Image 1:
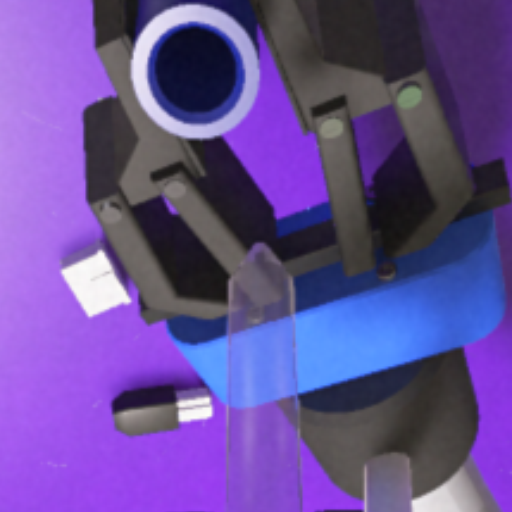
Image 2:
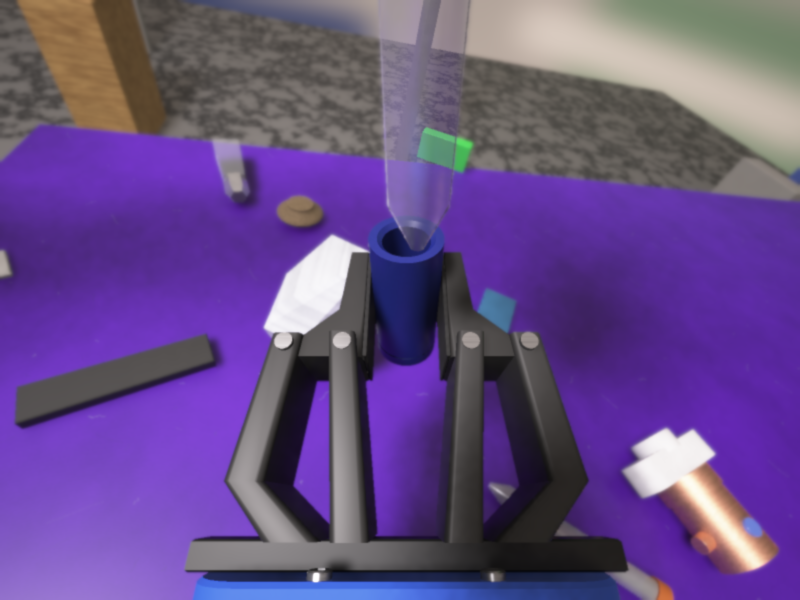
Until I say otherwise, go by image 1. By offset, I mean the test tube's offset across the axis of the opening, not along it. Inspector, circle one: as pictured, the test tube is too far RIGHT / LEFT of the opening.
Right
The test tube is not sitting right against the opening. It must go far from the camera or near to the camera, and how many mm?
Near to the camera, by 20.7 mm.
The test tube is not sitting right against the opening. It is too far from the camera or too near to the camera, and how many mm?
Too far from the camera, by 20.7 mm.
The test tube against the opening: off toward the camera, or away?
away
